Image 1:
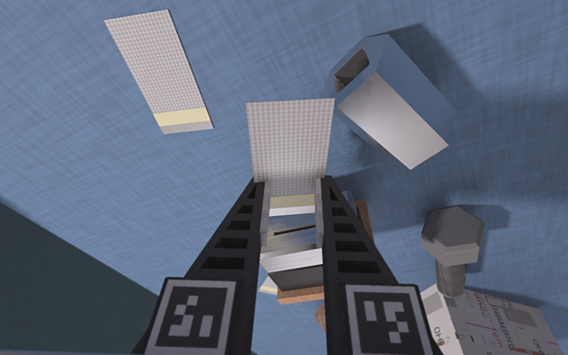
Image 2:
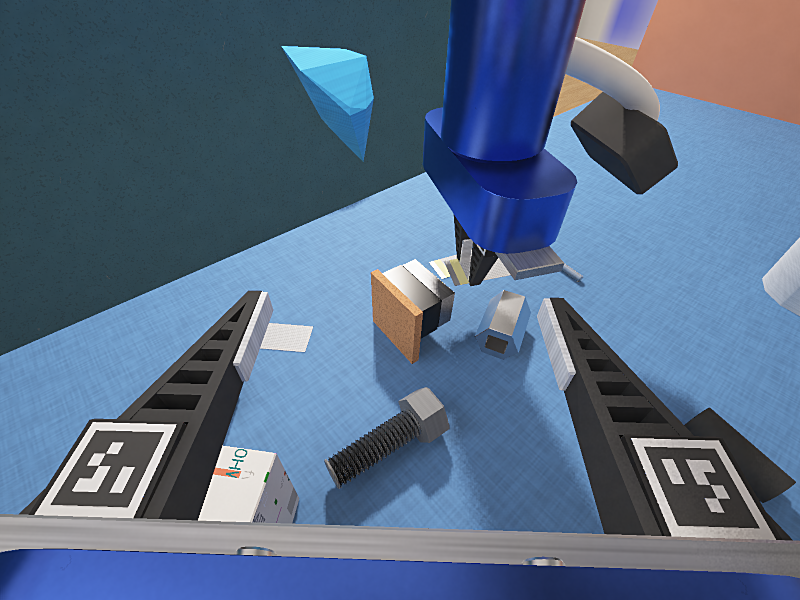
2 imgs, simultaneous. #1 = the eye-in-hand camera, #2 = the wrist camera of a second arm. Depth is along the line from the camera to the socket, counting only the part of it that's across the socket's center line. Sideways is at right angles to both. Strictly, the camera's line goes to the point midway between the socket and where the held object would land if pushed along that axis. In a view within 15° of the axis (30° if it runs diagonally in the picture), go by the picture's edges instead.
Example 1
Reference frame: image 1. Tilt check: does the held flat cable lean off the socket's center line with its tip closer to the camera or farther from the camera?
farther

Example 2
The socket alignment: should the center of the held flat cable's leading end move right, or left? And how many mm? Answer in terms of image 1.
right, 1.4 mm

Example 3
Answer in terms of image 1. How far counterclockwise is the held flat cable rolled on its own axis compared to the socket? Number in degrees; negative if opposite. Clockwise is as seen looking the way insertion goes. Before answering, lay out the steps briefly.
Across its tip, its midline runs from [259, 216] to [319, 211]
Matched to the socket, that would run from [259, 213] to [319, 214]
So it's rolled about 8° counterclockwise
Answer: 8

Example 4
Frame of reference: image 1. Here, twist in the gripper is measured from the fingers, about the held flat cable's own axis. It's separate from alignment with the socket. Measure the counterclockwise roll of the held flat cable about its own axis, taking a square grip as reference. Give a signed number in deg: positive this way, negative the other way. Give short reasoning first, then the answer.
Across its tip, its midline runs from [259, 216] to [319, 211]
Square in the fingers, that would run from [259, 213] to [319, 214]
So it's rolled about 8° counterclockwise
Answer: 8

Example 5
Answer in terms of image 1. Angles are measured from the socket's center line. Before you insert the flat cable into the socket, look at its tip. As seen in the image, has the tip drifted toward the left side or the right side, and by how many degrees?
The left side, 19 degrees

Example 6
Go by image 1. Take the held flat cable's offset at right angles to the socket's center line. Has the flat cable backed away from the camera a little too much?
No

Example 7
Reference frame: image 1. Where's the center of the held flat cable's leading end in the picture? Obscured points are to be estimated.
[289, 214]

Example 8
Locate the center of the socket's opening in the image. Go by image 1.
[301, 227]

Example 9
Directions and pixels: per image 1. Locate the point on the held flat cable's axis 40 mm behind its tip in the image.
[290, 118]

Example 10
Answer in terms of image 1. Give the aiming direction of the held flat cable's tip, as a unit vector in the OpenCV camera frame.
[-0.01, 0.71, 0.71]

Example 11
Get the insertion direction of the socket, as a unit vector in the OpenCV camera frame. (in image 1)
[0.36, 0.68, 0.64]

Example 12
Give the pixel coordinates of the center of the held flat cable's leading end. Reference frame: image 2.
[449, 273]

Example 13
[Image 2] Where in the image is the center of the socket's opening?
[433, 284]

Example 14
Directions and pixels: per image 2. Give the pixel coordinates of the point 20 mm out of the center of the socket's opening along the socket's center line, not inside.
[456, 273]

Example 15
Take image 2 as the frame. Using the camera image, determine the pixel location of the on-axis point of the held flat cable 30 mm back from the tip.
[490, 265]

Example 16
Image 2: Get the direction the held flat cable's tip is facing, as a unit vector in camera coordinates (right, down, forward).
[-0.97, 0.19, -0.18]

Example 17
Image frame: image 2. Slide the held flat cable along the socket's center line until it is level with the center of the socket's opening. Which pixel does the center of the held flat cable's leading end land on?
[433, 280]

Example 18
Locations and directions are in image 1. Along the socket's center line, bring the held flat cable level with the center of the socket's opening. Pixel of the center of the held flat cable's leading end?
[301, 234]
